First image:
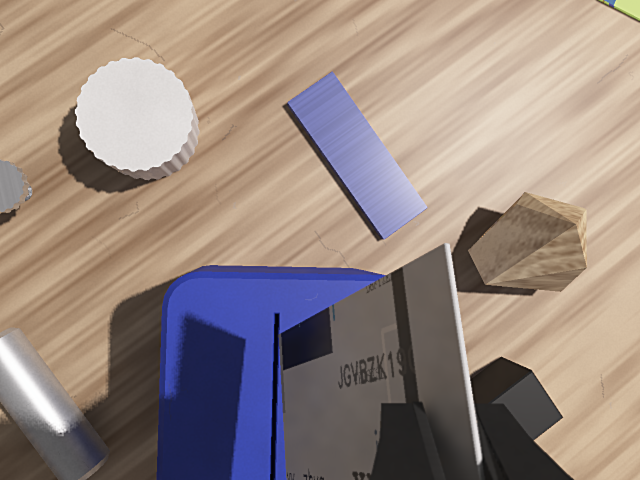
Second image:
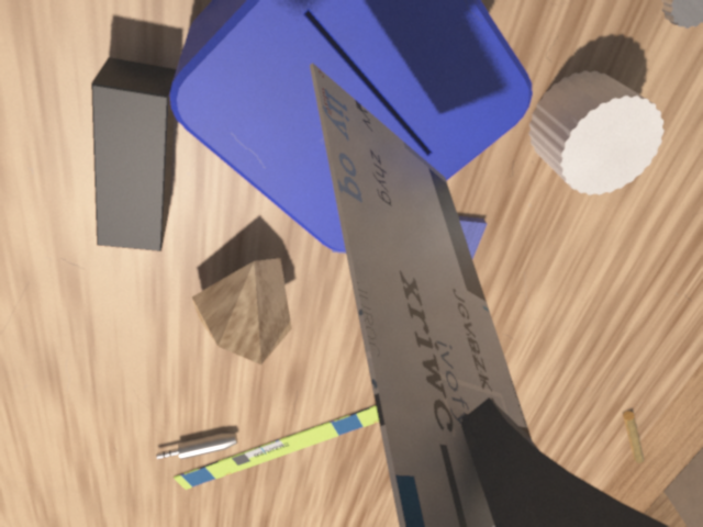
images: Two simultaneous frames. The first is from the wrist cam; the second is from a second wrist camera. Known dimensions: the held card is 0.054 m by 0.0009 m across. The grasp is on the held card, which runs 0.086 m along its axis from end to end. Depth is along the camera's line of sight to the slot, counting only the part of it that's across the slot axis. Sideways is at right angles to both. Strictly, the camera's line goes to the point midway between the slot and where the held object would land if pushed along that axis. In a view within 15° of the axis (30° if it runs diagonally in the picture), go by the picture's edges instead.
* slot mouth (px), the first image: [274, 400]
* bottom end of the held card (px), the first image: [285, 436]
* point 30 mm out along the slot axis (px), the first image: [280, 431]
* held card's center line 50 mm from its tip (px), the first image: [365, 433]
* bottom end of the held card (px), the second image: [387, 129]
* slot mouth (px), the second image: [374, 89]
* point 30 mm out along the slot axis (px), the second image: [399, 133]
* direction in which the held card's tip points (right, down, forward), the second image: [-0.17, -0.85, 0.50]
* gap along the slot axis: 28.3 mm
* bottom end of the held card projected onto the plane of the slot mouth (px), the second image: [365, 88]
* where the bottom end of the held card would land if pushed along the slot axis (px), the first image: [279, 407]
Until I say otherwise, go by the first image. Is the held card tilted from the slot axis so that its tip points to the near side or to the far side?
far side
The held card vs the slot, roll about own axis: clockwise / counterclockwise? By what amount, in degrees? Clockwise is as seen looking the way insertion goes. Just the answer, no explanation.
counterclockwise, 1°
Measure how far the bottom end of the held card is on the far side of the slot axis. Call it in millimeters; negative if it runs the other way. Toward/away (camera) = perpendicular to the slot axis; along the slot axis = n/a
2.2
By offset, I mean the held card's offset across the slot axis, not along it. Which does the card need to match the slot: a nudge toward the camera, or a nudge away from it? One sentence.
It needs a nudge toward the camera.
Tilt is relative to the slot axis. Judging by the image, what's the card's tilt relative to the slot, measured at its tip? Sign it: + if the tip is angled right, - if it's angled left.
-17°
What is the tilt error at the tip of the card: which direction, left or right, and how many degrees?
Left, 17°
